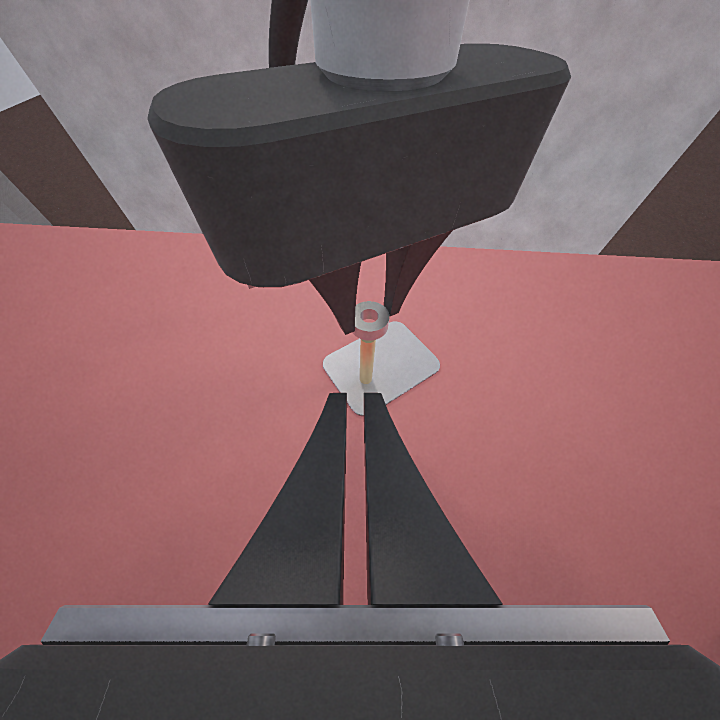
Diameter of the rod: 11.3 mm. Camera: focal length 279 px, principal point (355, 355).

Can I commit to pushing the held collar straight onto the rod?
Yes. It's lined up and straight, so slide it straight on.
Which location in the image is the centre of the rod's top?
(368, 336)
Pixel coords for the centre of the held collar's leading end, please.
(368, 325)
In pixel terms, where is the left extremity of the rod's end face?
(360, 336)
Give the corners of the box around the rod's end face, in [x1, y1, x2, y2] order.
[360, 330, 376, 343]
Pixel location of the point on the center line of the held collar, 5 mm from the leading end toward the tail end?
(369, 320)
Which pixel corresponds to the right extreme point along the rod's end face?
(376, 337)
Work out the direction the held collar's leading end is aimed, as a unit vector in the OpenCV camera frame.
[0.00, 0.56, 0.83]
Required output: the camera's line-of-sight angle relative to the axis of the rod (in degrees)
37.8°
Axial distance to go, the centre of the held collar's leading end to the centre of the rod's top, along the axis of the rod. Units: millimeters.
12.2 mm
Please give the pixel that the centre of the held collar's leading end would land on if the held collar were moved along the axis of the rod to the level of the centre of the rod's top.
(368, 336)
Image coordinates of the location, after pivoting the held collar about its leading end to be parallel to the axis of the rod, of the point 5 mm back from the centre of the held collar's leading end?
(369, 320)
